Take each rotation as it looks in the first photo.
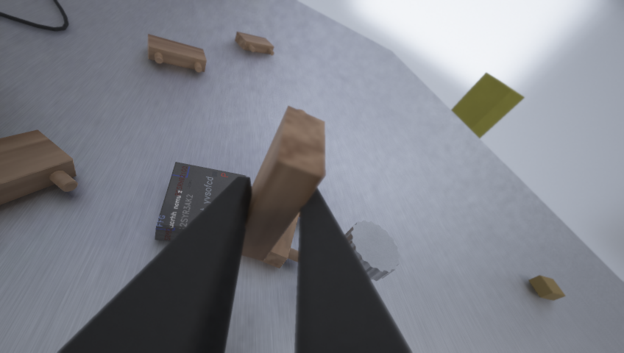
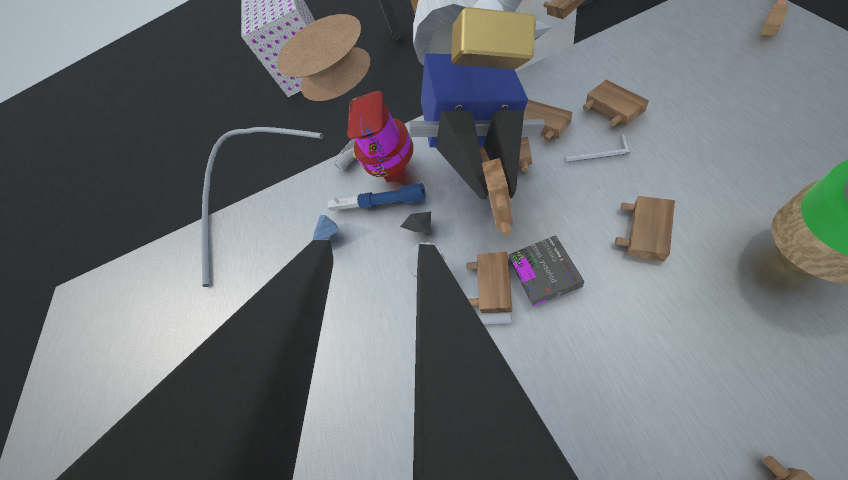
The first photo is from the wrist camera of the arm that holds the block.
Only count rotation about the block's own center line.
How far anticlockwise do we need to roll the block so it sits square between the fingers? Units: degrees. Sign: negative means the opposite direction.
22
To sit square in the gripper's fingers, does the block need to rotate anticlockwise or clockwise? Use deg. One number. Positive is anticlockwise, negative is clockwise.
22
